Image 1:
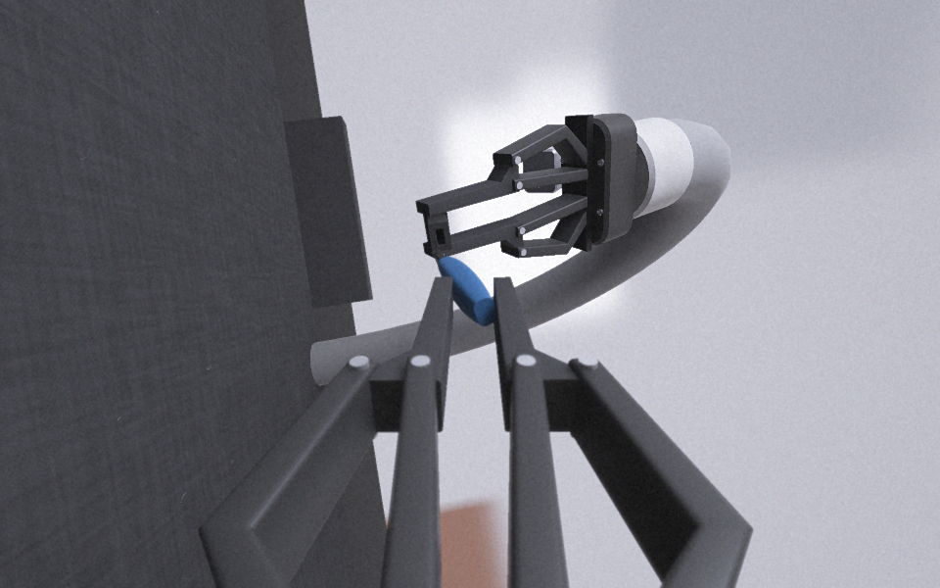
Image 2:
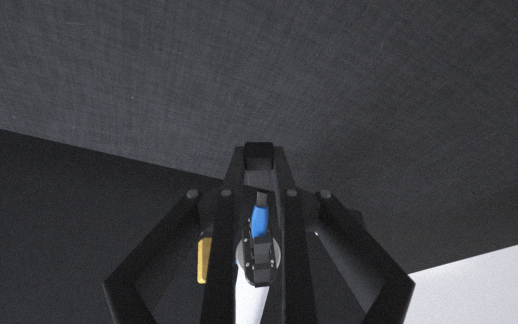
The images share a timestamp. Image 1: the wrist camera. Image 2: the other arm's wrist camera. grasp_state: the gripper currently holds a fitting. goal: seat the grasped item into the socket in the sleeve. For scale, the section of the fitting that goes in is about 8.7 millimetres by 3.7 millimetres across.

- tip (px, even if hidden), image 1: (438, 257)
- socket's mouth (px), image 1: (440, 237)
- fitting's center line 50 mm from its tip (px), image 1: (466, 289)
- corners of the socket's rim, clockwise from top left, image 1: (435, 229), (442, 228), (445, 244), (437, 245)
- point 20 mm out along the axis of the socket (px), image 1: (443, 248)
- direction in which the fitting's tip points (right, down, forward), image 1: [-0.29, -0.33, 0.90]
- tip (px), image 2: (262, 191)
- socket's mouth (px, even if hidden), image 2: (259, 179)
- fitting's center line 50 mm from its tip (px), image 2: (259, 224)
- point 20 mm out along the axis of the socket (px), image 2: (259, 193)
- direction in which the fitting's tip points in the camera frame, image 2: [0.06, -0.75, -0.66]
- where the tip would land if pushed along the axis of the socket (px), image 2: (263, 175)
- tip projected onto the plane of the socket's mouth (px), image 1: (434, 243)
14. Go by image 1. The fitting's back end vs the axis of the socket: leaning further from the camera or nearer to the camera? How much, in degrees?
nearer, 2.3 degrees
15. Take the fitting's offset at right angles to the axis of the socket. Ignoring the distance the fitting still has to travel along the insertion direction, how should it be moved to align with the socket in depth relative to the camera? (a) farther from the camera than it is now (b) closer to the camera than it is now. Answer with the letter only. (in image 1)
b
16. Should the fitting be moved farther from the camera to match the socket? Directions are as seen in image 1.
No
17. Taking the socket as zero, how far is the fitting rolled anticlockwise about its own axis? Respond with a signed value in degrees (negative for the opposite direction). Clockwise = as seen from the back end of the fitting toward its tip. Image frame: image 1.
+12.0
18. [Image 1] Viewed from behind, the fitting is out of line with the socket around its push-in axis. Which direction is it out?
Counterclockwise
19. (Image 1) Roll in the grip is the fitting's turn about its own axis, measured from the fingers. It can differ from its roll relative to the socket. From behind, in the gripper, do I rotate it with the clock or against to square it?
with
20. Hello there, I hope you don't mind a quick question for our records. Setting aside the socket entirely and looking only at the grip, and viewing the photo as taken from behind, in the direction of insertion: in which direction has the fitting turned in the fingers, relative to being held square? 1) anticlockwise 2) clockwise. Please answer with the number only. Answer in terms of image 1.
1
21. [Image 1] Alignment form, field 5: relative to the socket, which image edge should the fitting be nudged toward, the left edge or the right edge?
Right edge
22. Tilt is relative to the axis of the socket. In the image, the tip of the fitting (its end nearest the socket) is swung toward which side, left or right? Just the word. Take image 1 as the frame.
left
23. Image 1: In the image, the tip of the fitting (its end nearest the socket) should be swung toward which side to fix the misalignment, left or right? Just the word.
right
